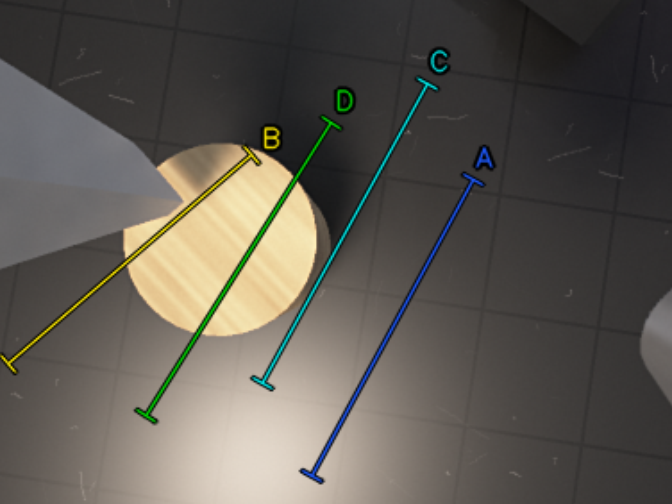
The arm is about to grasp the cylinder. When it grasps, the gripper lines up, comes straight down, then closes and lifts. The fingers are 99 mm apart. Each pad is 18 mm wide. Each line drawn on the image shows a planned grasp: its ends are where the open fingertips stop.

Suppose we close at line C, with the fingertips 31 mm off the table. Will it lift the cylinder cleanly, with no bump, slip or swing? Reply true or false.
false
